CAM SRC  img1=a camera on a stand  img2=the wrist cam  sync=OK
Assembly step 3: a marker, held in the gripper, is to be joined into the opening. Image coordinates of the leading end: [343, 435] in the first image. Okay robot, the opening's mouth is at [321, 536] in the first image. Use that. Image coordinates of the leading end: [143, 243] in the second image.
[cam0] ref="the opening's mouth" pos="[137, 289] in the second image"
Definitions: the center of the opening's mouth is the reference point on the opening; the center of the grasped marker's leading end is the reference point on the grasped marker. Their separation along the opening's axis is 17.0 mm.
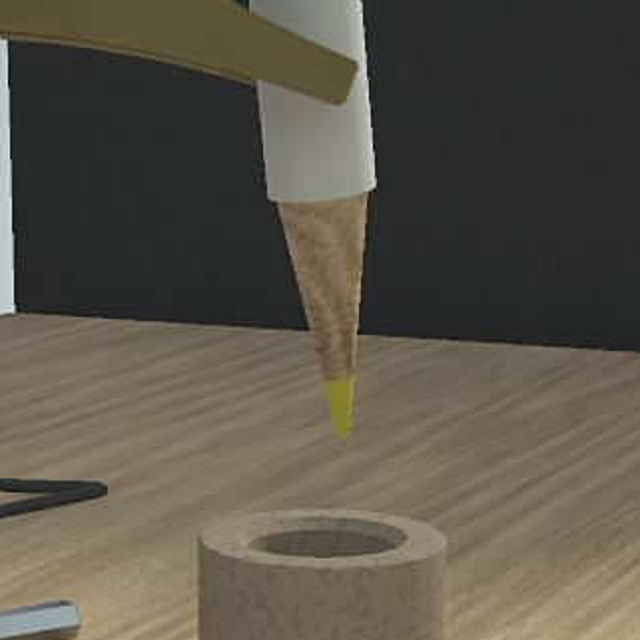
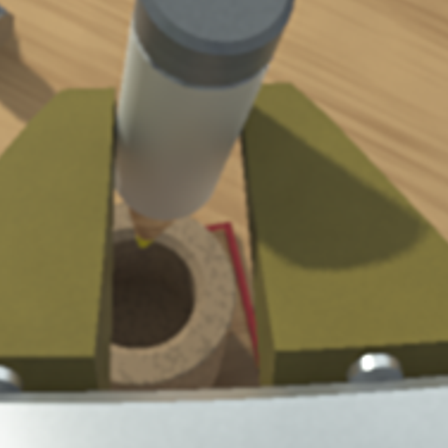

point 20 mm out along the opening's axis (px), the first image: [323, 416]
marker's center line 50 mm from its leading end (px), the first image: [315, 123]
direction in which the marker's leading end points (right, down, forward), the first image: [0.13, 0.92, 0.36]
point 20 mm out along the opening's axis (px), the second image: [136, 252]
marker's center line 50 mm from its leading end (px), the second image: [172, 142]
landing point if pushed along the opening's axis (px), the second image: [142, 275]
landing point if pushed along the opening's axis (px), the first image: [341, 537]

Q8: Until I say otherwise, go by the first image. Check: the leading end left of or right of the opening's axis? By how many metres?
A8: right, 0.003 m

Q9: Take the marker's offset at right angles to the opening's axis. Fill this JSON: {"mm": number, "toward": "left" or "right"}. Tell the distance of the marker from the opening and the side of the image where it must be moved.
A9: {"mm": 3, "toward": "left"}

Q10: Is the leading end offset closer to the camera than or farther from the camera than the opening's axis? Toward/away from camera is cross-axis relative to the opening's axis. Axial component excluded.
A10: closer

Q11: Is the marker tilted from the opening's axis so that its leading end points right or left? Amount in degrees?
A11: right, 6 deg

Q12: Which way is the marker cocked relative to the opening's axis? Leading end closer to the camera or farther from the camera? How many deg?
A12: farther, 5 deg

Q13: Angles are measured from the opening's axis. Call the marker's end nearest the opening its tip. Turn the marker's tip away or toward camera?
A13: toward

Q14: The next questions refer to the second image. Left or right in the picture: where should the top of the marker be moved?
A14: Left

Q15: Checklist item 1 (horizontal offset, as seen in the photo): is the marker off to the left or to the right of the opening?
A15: Right

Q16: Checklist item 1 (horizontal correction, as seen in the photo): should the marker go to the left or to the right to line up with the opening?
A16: Left
